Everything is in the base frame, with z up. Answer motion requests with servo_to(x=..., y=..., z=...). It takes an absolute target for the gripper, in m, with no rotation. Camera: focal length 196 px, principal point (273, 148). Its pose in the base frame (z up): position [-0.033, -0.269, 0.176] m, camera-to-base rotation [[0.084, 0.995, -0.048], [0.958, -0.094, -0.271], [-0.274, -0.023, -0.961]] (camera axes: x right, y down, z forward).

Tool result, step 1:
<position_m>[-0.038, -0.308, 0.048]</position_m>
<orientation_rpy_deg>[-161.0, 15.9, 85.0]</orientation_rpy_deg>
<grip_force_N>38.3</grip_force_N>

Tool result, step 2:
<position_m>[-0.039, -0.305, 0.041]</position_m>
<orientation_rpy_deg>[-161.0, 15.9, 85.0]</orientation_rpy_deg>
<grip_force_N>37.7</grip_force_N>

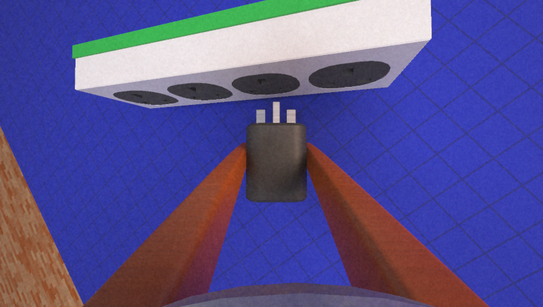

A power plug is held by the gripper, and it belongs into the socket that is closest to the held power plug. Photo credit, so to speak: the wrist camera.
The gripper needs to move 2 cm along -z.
servo_to(x=-0.039, y=-0.305, z=0.021)
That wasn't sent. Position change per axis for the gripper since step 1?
[-0.001, 0.003, -0.007]
